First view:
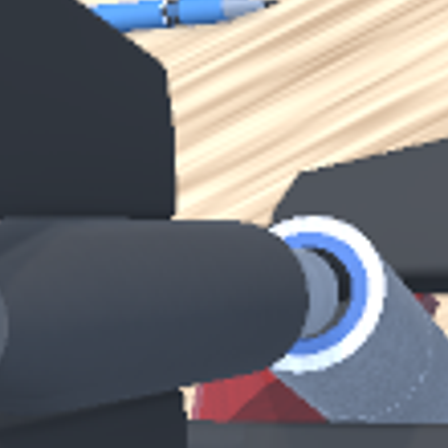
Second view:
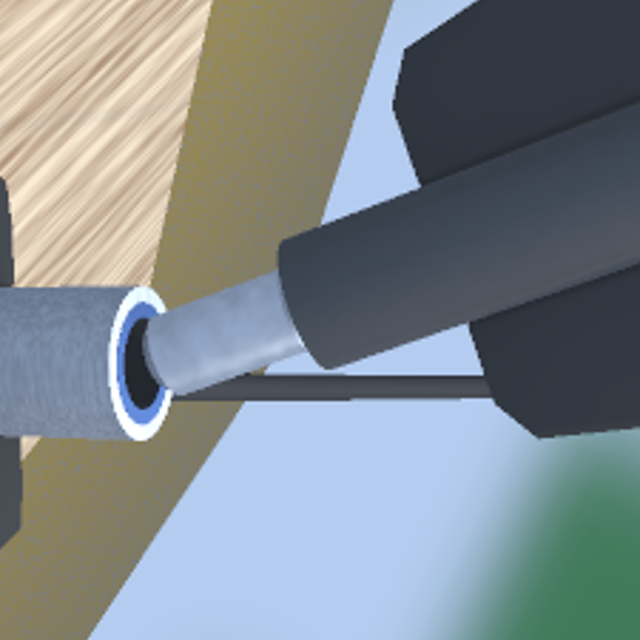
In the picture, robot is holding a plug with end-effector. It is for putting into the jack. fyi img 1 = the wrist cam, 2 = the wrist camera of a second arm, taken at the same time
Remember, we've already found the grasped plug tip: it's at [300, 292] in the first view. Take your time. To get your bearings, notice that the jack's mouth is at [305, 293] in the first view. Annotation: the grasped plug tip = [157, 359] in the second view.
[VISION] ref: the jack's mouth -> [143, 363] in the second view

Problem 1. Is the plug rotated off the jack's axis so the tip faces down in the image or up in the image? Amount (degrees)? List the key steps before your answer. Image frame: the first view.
Tip at [300, 292]
30 mm back along its center line: [85, 311]
If it were straight, that would be at [109, 103]
The difference has a component of 195.8 px down in the image
At about 20.01 px/mm, that's 195.8 / 20.01 = 9.8 mm
Its rear end leans asin(9.8 / 30) = 19° that way, so its tip points up in the image
Final answer: 19 deg up
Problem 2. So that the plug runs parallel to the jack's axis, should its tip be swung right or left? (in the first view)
Left
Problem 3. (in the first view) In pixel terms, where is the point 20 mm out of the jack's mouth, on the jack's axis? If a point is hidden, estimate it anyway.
[192, 179]
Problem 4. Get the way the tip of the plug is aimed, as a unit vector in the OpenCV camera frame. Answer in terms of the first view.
[0.15, -0.05, 0.99]
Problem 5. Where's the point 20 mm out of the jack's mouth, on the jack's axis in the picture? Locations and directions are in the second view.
[440, 368]
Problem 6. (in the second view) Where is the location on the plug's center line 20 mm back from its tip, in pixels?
[440, 256]
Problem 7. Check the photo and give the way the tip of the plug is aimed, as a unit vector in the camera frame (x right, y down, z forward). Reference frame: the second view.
[-0.90, 0.31, 0.31]
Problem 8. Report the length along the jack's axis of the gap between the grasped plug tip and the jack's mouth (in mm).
1.0
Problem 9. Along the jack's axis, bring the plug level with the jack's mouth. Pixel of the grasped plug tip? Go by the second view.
[143, 359]
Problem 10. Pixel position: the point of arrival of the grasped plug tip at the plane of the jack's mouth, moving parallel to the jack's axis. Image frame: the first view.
[305, 297]
